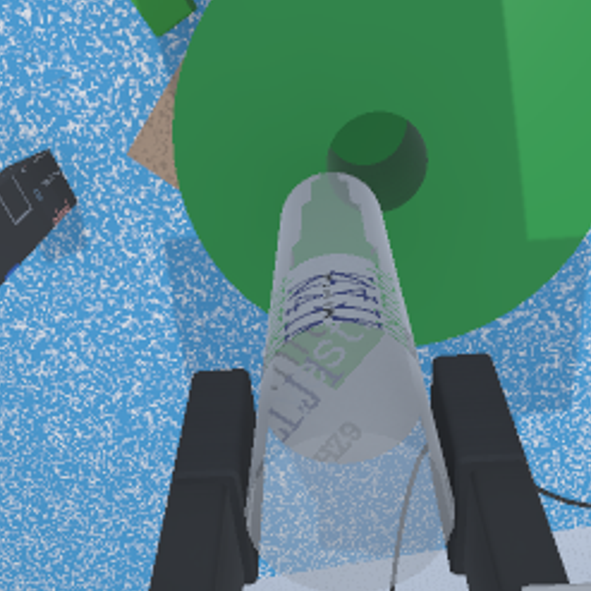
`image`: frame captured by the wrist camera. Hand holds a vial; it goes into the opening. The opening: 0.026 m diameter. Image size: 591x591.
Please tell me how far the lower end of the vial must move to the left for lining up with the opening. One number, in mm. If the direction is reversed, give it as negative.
-13.7

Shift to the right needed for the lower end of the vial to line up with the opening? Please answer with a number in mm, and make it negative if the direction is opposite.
13.7

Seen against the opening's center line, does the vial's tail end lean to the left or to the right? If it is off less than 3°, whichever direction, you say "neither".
neither

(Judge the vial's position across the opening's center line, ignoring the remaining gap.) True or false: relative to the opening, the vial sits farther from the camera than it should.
True

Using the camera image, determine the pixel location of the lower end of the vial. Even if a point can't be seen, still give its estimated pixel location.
(331, 221)

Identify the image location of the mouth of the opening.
(376, 164)

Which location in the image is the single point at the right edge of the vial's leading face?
(375, 213)

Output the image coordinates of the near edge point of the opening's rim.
(369, 112)

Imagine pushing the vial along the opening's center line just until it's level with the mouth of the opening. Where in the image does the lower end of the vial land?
(330, 205)
